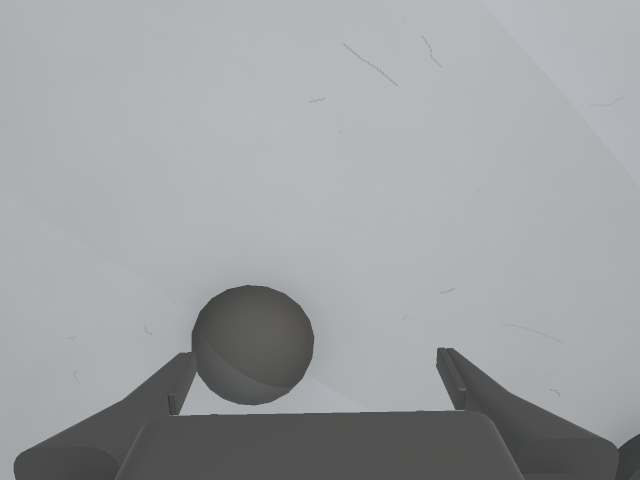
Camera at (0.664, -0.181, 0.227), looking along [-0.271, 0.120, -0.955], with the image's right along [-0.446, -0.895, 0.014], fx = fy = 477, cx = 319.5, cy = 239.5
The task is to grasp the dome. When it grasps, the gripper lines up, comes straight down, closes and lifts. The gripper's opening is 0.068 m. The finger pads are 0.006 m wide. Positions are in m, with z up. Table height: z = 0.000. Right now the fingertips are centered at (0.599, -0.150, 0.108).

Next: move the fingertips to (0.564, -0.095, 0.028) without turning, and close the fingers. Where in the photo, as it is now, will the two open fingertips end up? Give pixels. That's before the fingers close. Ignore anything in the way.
(174, 373) and (316, 370)

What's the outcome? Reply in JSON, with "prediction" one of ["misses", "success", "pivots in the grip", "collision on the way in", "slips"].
{"prediction": "slips"}

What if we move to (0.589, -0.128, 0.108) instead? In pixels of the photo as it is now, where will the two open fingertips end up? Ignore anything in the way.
(149, 416) and (380, 412)

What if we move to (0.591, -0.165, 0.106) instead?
(259, 356) and (494, 352)

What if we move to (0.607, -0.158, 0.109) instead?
(206, 328) and (453, 324)
